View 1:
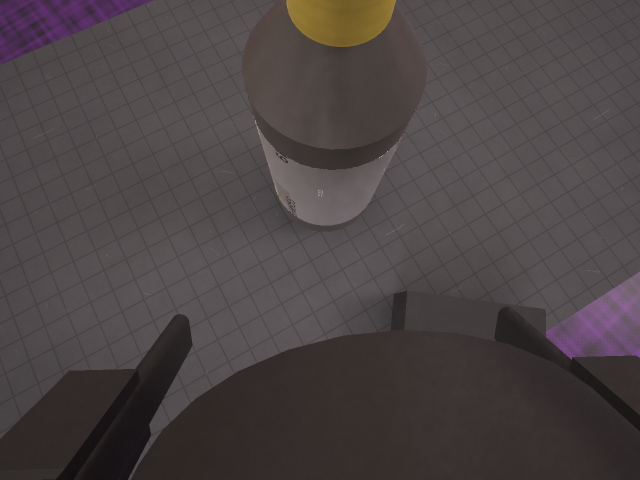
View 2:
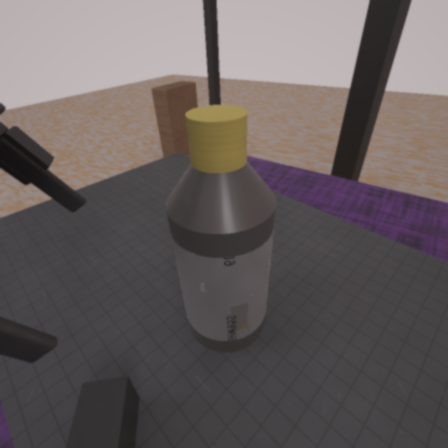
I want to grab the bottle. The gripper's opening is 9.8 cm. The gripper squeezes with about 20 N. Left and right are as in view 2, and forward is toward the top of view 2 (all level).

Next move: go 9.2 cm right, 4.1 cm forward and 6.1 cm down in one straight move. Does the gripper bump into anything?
Yes
